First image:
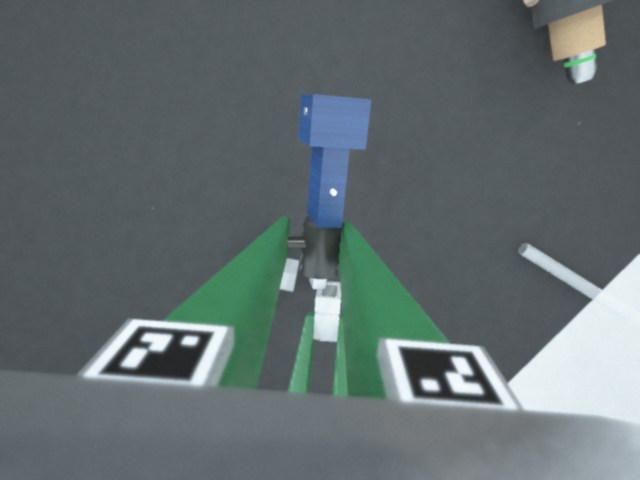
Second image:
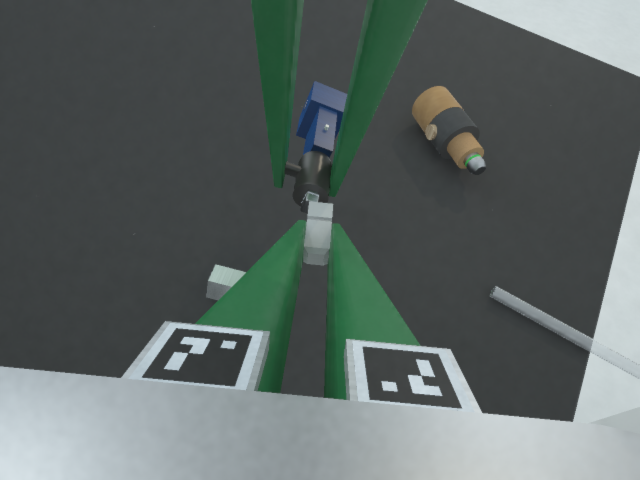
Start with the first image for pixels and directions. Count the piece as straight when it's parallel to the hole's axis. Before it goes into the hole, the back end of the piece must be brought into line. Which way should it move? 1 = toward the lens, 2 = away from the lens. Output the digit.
1
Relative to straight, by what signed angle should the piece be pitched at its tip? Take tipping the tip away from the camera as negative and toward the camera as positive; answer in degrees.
-7.0°
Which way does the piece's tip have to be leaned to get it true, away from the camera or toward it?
Away
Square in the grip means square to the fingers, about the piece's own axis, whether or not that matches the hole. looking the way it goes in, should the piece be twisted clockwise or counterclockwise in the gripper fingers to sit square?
clockwise
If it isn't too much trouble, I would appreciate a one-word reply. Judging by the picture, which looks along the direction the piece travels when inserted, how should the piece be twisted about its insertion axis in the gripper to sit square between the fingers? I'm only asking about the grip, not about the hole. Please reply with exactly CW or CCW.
CW
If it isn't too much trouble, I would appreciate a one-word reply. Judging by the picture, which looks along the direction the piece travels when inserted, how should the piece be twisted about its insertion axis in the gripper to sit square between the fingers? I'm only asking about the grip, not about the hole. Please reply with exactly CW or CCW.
CW
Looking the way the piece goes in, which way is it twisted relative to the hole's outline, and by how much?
Counterclockwise, 17.2°
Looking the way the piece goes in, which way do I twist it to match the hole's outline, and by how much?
Clockwise, 17.2°
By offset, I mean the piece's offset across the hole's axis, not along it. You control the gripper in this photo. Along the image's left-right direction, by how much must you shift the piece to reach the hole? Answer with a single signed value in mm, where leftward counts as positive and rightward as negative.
-5.2 mm
